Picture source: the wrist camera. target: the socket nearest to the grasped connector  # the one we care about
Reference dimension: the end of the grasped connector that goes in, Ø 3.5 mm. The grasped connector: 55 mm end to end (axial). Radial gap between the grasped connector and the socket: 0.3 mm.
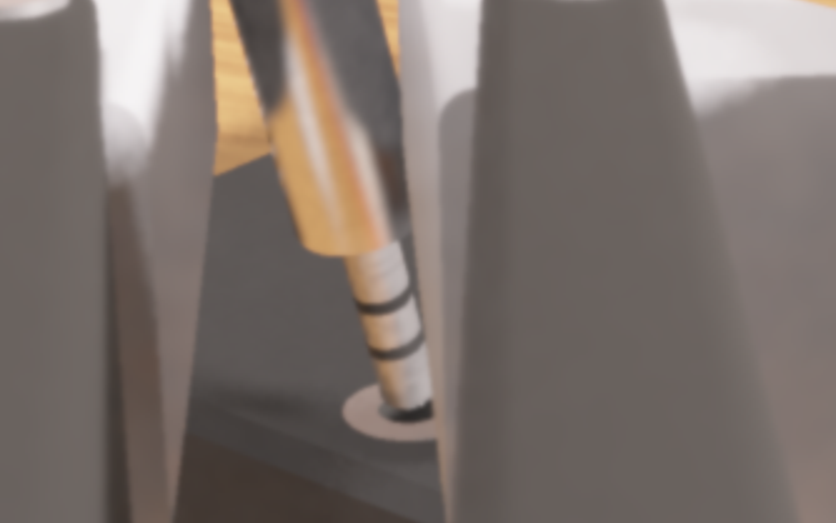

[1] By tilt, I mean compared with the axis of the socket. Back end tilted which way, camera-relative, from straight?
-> Toward the camera.

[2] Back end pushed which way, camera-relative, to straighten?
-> Away from the camera.

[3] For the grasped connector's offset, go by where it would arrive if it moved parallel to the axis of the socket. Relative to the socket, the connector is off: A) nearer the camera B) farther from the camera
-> A

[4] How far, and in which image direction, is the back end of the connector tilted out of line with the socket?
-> 11° to the left
